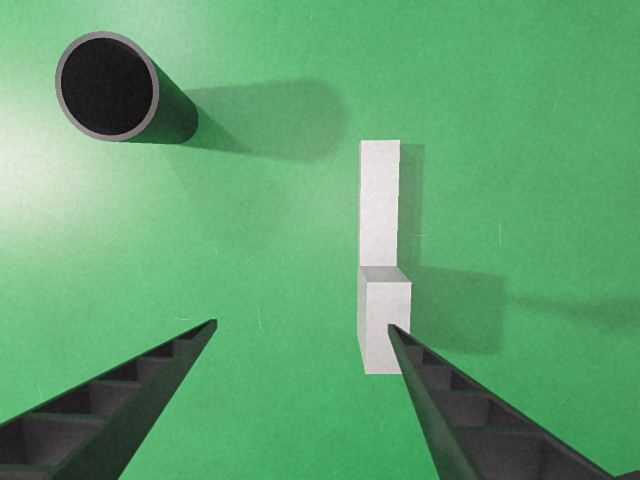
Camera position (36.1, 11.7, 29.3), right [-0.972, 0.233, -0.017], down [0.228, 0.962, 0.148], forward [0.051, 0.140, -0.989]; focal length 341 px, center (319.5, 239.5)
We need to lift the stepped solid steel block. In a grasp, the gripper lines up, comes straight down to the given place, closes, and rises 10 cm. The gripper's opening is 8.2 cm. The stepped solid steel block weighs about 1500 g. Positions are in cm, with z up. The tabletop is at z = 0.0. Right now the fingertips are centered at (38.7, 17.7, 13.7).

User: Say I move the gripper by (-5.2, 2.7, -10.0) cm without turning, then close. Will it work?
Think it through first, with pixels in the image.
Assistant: Open fingertips: (331, 290) and (437, 293)
Their height above the table: 3.7 cm
Way in: clear.
The fingers overlap it by 3.1 cm from their tips.
Width at the pads: 2.9 cm
Once gripped, the pads press on it head-on.
Weight: about 1500 g
Center of mass: (379, 280), 0.7 cm horizontally from the middle of where it's gripped
The pads can hold that.
Answer: Yes.
